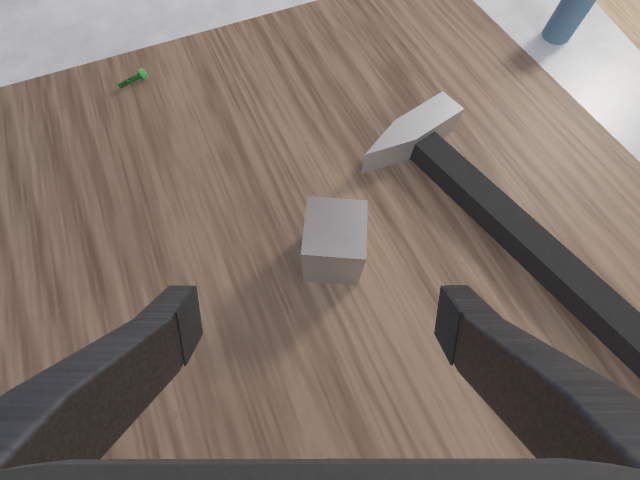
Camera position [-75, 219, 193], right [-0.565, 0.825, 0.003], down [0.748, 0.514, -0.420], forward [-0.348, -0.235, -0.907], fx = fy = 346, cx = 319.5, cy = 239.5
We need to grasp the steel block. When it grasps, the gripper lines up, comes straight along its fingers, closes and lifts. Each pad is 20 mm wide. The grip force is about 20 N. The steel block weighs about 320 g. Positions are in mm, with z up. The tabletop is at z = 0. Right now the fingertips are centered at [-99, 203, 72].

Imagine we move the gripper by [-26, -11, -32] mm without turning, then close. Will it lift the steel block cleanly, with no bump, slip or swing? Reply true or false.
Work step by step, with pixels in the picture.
Open fingertips: [241, 268] and [419, 268]
Their height above the table: 40 mm
Way in: clear.
Between the pads: nothing. They close 3 mm short of it.
Answer: false

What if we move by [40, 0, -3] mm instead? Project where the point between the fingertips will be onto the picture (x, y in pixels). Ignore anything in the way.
[246, 416]

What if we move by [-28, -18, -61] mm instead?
[320, 275]

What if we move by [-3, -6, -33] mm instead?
[310, 315]

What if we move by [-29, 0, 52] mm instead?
[386, 162]

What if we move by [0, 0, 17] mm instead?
[318, 296]

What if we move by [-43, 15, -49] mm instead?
[389, 280]

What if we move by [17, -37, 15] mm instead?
[192, 276]
